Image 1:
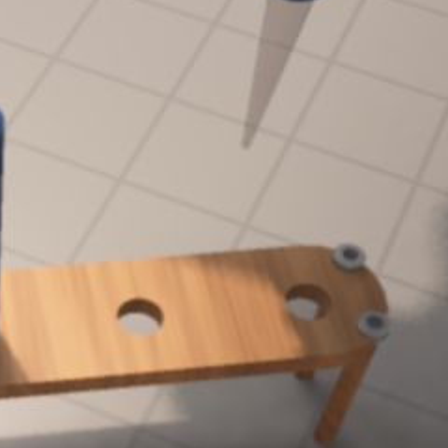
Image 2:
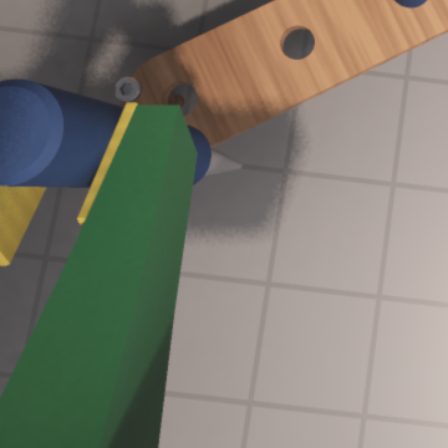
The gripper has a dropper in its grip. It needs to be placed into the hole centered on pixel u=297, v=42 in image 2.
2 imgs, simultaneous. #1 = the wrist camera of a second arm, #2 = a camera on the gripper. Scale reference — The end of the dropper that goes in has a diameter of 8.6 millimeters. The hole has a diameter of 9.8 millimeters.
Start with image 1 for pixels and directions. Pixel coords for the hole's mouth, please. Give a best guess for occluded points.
[140, 316]
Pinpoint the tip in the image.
[245, 146]
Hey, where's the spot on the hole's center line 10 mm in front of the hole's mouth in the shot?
[146, 284]
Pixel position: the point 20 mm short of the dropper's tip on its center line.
[268, 70]
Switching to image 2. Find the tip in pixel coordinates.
[238, 165]
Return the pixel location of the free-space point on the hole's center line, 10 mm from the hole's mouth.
[291, 36]
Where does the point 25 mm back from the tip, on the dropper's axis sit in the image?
[206, 160]
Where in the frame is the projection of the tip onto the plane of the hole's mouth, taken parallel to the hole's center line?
[255, 165]
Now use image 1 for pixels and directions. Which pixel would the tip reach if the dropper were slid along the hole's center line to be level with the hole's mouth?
[227, 214]
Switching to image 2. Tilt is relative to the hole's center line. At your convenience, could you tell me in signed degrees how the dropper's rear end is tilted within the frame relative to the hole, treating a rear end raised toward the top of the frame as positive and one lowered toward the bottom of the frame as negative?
+3°
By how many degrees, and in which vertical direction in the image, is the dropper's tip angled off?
3° down
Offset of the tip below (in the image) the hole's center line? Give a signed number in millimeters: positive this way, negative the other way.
34.1
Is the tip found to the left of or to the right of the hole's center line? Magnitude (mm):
left, 10.1 mm
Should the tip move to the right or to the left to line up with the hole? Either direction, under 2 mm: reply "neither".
right
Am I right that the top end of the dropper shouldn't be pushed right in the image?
No
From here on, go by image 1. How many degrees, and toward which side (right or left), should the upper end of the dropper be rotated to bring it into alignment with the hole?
2° to the left
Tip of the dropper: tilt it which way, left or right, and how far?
2° to the right
